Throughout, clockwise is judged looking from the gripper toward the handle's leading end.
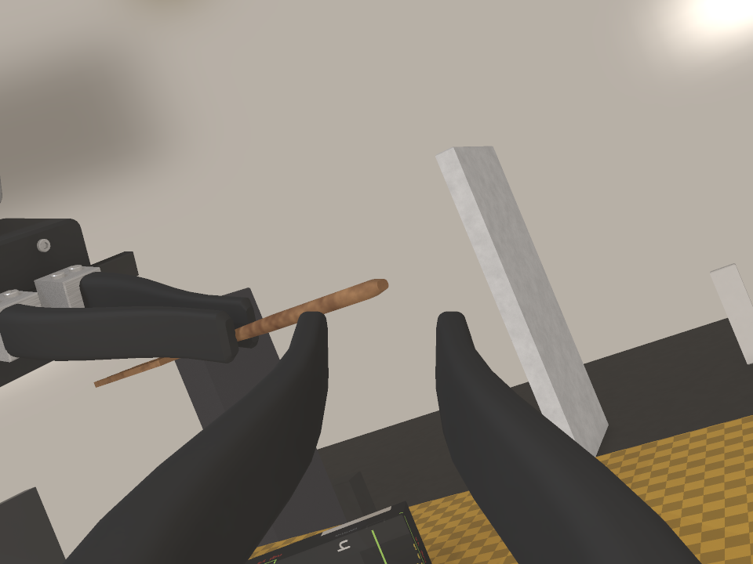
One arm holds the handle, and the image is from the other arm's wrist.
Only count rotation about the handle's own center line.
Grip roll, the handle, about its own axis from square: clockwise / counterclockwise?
counterclockwise
